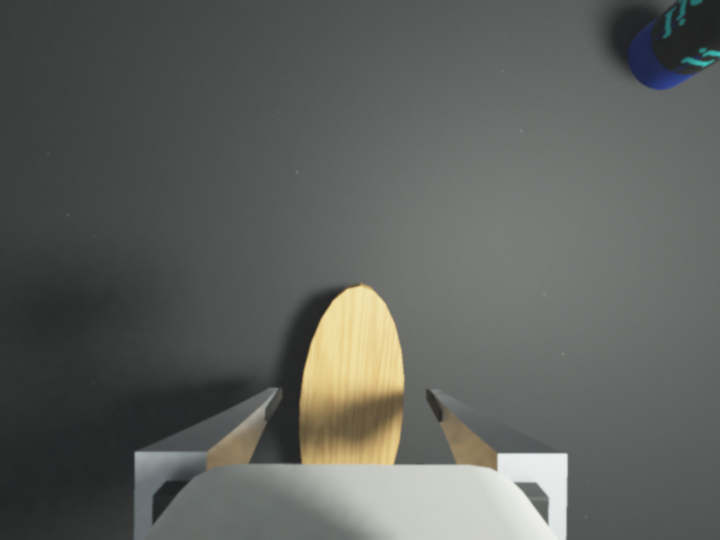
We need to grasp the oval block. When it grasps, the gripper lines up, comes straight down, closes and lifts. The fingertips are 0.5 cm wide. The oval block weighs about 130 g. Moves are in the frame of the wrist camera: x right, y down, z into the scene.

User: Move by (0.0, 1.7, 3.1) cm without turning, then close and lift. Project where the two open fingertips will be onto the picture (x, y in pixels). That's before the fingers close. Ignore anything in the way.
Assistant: (296, 397) and (414, 398)

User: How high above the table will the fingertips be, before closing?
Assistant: 1.5 cm

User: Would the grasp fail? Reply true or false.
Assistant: false

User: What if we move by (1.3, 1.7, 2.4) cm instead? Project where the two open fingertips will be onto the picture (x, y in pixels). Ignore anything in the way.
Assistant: (315, 403) and (438, 404)

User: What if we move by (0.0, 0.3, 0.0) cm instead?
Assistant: (282, 398) and (425, 400)
